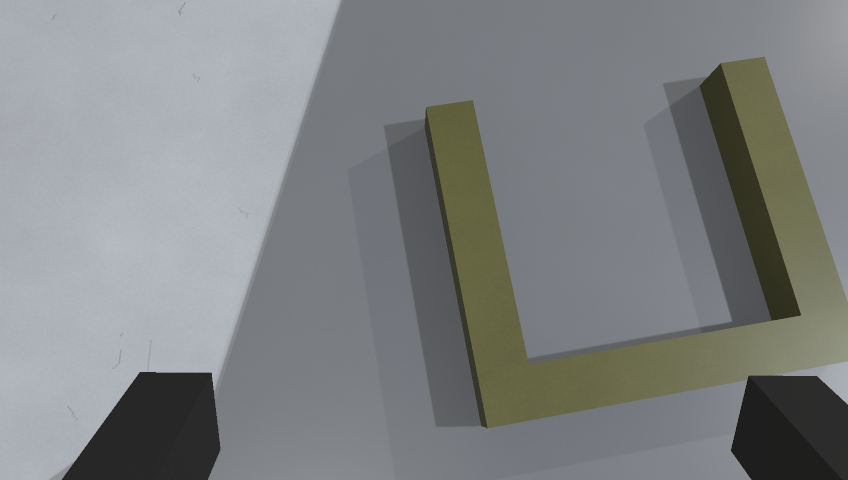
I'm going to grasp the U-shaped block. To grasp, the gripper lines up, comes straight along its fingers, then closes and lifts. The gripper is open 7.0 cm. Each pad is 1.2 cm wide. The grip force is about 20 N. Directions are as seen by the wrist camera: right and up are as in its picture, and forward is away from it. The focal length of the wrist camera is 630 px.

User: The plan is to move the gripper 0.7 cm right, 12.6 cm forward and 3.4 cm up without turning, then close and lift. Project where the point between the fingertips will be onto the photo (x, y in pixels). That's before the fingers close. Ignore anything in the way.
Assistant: (466, 206)

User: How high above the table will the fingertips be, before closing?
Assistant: 1.0 cm

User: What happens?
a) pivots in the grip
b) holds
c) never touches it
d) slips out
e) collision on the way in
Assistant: b

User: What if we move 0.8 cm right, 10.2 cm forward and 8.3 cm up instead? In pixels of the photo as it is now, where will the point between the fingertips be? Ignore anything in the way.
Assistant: (475, 36)

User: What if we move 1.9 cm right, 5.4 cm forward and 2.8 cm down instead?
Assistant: (542, 467)
